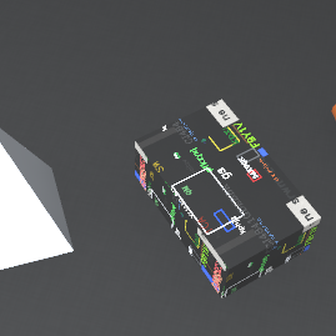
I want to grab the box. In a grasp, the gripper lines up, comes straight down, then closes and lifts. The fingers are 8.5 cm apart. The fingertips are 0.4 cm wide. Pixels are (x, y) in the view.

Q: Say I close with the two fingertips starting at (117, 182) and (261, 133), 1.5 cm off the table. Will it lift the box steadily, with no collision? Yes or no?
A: Yes
